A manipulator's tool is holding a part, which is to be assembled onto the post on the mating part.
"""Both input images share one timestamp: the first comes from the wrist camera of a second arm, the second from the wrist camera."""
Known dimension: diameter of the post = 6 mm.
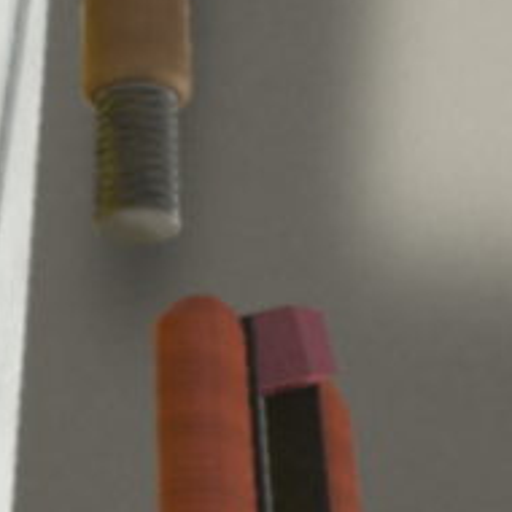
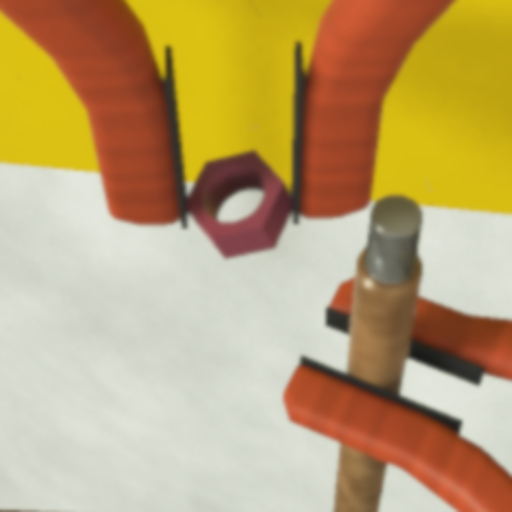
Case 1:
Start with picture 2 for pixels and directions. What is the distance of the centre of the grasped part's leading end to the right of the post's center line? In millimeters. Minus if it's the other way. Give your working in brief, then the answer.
Leading end at (247, 217), post at (396, 214)
Gap along the axis ≈ 1.6 mm
Pushed straight on, it lands at (247, 225)
Its miss has a component of 148.6 px left
Scale that way ≈ 9.15 px/mm
Offset = 148.6 / 9.15 = 16.2 mm
Final answer: -16.2
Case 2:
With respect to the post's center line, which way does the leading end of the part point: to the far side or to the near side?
far side
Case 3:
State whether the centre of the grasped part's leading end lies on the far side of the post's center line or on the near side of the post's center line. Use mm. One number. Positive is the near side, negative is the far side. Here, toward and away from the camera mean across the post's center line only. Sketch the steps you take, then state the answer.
Picture 2: leading end at (247, 217), post at (396, 214)
Picture 1: leading end at (249, 321), post at (137, 229)
Let g be the gap along the axis, d the offset away from picture 2's camera, and s the offset to the right in picture 2
s ≈ -16.2 mm
In picture 2 it looks -2.5 mm out along the axis: 0.6 g + 0.8 d + 0.09 s = -2.5
In picture 1 it looks 6.9 mm out along the axis: 0.92 g + 0.14 d - 0.36 s = 6.9
Solving: g = 1.5 mm, d = -2.5 mm
Final answer: 2.5
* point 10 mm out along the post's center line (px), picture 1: (139, 378)
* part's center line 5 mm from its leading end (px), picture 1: (266, 389)
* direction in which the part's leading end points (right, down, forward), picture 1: [-0.21, -0.90, 0.39]
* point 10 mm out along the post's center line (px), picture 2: (404, 155)
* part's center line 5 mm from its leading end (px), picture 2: (233, 193)
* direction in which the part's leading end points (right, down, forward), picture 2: [0.29, 0.48, 0.83]
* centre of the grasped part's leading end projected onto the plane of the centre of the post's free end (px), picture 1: (248, 301)
